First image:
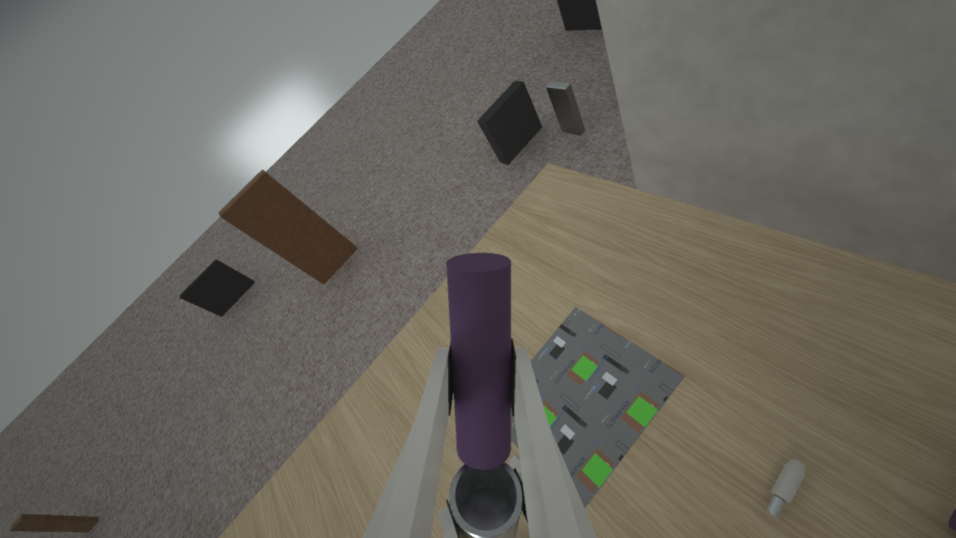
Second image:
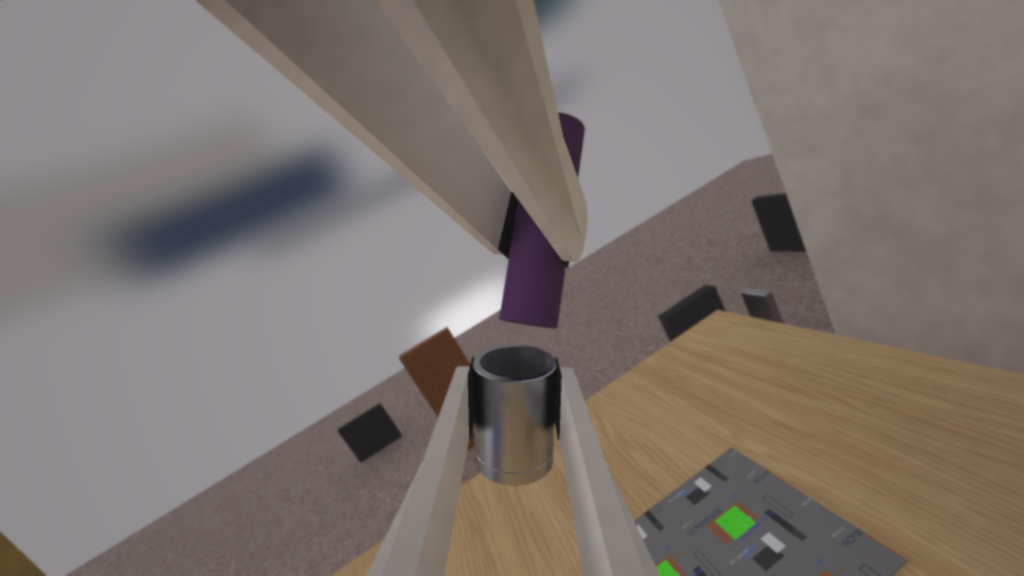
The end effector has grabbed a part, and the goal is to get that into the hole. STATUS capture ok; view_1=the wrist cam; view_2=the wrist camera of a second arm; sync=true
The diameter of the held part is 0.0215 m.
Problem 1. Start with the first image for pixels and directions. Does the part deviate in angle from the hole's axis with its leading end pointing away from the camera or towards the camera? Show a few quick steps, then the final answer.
If it were straight, the part would be seen about 22° from end-on
It's seen about 46° from end-on
Its tail end leans 46 - 22 = 24° away from the camera, so its leading end points towards the camera
=> towards
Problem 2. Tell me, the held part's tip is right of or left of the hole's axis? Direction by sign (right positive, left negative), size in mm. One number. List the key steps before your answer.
Leading end at (483, 447), hole at (485, 493)
Gap along the axis ≈ 8.5 mm
Pushed straight in, it lands at (483, 455)
Its miss has a component of 1.4 px left
Scale that way ≈ 2.52 px/mm
Offset = 1.4 / 2.52 = 0.6 mm
=> -0.6
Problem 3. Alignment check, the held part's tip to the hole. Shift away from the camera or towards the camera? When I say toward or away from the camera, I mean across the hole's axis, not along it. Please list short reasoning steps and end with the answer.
The first image: leading end at (483, 447), hole at (485, 493)
The second image: leading end at (528, 323), hole at (514, 361)
Let g be the gap along the axis, d the offset away from the first image's camera, and s the offset to the right in the first image
s ≈ -0.6 mm
In the first image it looks 15.8 mm out along the axis: 0.28 g + 0.96 d + 0.01 s = 15.8
In the second image it looks 13.3 mm out along the axis: 0.9 g + 0.4 d - 0.16 s = 13.3
Solving: g = 8.4 mm, d = 14.0 mm
=> towards
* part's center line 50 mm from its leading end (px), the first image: (480, 334)
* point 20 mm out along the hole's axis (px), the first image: (485, 475)
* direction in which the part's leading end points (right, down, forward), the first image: [0.03, 0.95, 0.31]
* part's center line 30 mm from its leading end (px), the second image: (539, 244)
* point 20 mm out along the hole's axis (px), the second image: (514, 304)
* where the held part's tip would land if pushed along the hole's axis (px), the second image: (527, 345)
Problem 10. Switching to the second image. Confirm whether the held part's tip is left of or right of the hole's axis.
right
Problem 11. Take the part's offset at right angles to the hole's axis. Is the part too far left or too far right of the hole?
right
